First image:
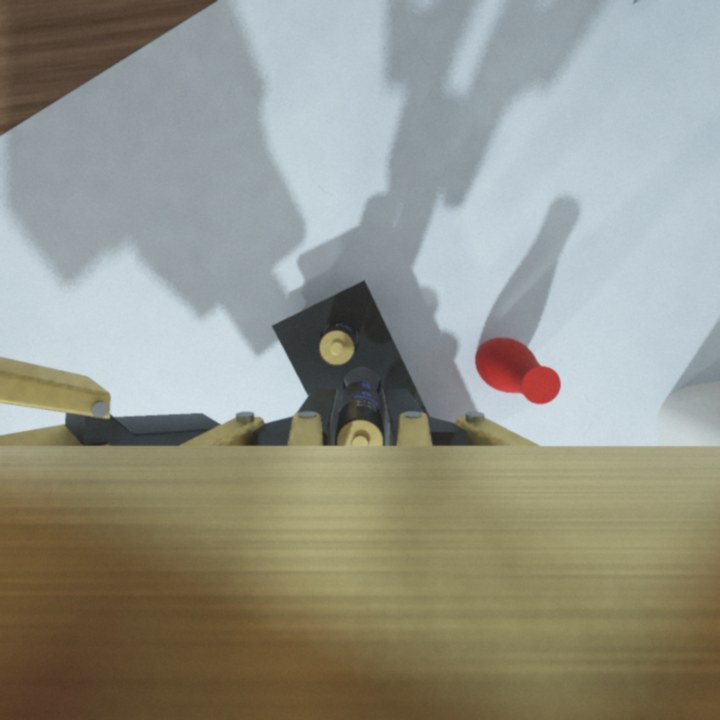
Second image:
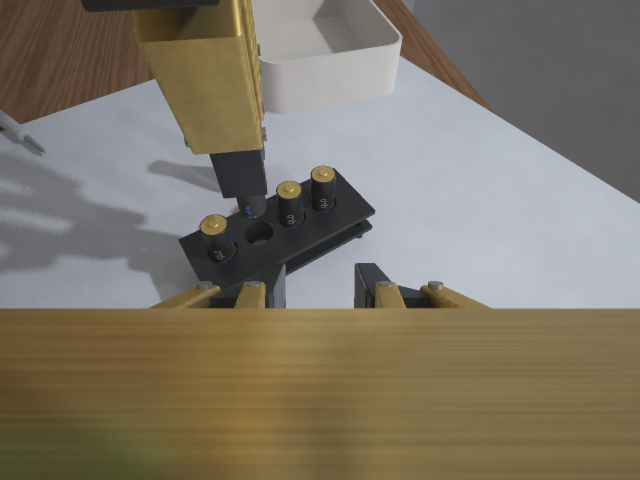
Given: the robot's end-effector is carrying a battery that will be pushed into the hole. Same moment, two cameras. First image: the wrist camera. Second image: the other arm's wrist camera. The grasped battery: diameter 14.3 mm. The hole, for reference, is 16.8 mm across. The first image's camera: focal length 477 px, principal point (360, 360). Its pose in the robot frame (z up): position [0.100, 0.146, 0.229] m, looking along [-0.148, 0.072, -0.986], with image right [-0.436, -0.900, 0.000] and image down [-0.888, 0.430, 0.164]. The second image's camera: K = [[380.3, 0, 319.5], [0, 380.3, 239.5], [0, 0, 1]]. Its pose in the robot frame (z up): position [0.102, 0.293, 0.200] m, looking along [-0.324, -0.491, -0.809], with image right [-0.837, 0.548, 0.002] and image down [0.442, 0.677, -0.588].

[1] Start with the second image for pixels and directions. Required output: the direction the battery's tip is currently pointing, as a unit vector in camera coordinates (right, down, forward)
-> [0.00, 0.59, 0.81]

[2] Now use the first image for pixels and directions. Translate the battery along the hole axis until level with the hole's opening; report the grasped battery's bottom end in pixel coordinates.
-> (360, 386)

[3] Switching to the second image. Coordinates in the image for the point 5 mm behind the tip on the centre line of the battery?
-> (251, 201)

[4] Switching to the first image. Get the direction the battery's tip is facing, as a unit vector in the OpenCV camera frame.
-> [0.00, -0.16, 0.99]

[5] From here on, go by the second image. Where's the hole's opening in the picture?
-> (258, 233)

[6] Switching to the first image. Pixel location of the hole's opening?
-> (361, 385)

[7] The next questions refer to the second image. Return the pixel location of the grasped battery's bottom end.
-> (253, 208)

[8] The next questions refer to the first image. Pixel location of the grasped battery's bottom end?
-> (360, 398)

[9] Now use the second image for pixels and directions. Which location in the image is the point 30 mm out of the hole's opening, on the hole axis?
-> (250, 197)

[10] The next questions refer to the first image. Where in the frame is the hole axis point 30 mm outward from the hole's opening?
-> (362, 403)

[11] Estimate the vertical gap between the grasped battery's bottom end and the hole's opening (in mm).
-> 22.6 mm

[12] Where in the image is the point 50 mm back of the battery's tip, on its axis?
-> (360, 442)

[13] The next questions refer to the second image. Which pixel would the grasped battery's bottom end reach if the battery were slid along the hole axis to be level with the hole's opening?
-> (258, 234)

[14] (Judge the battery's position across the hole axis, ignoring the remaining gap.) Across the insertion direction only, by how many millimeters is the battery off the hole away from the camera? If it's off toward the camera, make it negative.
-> -0.9 mm

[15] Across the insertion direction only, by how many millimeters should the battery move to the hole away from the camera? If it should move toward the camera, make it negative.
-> +0.9 mm

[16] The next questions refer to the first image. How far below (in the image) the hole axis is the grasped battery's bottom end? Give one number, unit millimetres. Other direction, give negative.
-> 0.1
